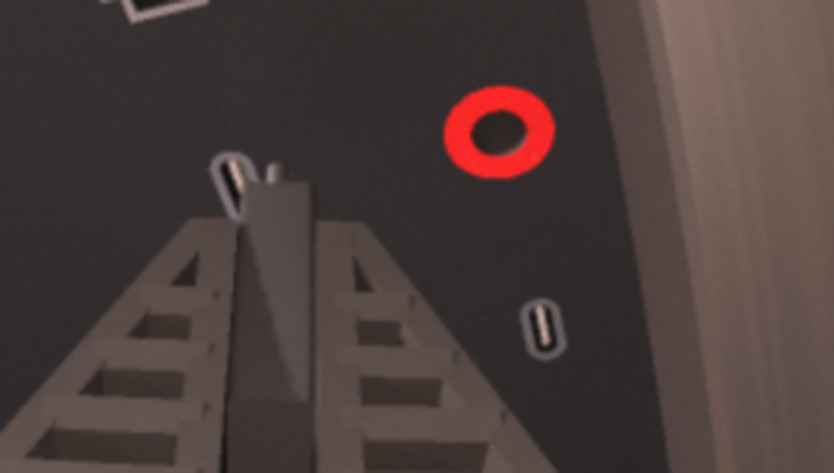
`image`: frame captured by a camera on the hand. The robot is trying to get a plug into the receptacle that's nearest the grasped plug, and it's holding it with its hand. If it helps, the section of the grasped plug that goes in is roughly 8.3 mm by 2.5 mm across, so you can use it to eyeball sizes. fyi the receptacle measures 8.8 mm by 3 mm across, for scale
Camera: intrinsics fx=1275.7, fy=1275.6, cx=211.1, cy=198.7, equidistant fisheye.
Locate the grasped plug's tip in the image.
(278, 191)

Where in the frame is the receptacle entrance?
(239, 188)

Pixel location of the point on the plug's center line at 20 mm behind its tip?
(274, 319)

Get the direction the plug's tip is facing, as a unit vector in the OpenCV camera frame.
[0.06, -0.62, 0.78]

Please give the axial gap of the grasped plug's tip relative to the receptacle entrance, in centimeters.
0.89

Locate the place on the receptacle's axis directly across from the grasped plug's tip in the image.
(234, 236)

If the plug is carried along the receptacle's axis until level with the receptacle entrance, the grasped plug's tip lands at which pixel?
(281, 144)

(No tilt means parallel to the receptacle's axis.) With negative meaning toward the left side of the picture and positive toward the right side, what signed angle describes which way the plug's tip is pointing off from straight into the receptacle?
-1.8°

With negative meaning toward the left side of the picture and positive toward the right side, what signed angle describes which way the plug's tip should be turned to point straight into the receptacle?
+1.8°

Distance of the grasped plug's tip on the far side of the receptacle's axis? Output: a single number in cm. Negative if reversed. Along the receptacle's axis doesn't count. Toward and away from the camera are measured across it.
-0.69

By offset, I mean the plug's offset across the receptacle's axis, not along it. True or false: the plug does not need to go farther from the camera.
False

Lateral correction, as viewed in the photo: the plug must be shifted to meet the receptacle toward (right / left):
Left

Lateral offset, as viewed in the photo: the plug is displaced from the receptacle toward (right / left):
Right

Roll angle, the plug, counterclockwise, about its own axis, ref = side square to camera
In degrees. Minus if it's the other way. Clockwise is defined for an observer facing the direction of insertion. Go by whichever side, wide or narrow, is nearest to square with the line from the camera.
0.0

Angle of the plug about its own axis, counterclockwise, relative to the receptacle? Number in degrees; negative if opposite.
-18.1
